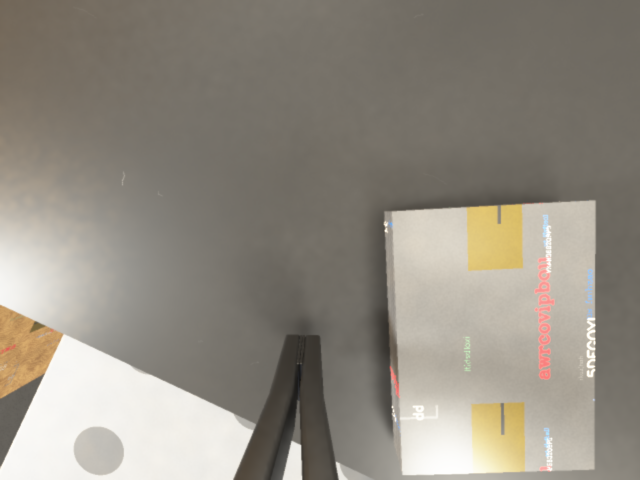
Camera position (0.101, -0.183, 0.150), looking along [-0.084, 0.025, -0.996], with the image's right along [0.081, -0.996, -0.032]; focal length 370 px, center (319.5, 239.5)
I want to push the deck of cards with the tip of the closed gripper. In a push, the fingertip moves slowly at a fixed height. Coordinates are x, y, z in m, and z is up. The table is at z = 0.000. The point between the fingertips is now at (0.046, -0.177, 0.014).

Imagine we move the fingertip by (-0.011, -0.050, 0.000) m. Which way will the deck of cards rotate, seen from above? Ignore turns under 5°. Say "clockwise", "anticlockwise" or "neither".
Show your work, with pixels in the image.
The push goes from (303, 353) to (432, 392).
In the image, it goes mostly right.
The center of mass is at (483, 333). Projected to the push's height, it's at (488, 337).
The push's line passes below the center of mass.
Pushing right, below the center of mass, turns it counterclockwise.
Answer: anticlockwise

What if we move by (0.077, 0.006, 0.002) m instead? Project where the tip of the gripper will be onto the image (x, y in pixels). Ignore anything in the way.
(301, 144)
